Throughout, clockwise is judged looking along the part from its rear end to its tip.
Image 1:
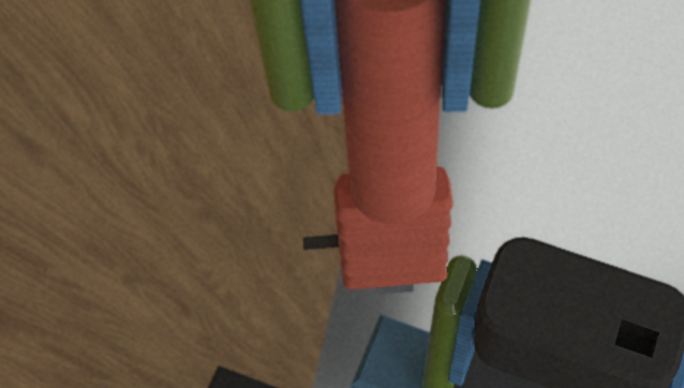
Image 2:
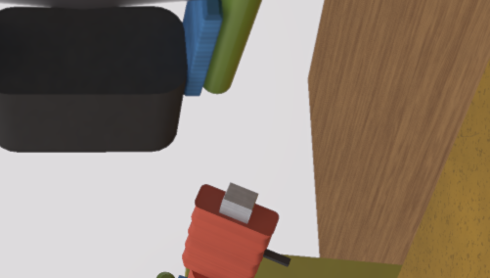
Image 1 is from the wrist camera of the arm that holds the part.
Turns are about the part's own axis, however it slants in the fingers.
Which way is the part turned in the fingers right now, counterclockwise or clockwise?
counterclockwise
